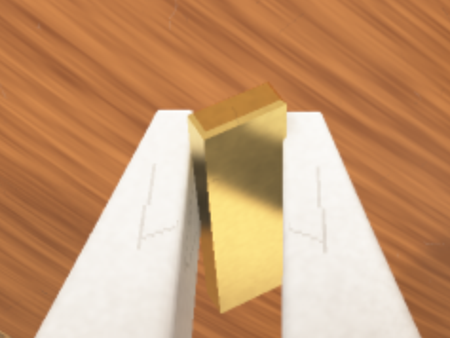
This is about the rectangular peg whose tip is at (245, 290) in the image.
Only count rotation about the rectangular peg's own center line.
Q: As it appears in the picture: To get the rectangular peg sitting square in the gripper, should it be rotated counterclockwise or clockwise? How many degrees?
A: 31° clockwise
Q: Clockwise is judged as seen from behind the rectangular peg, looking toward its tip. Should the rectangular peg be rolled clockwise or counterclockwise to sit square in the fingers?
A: clockwise
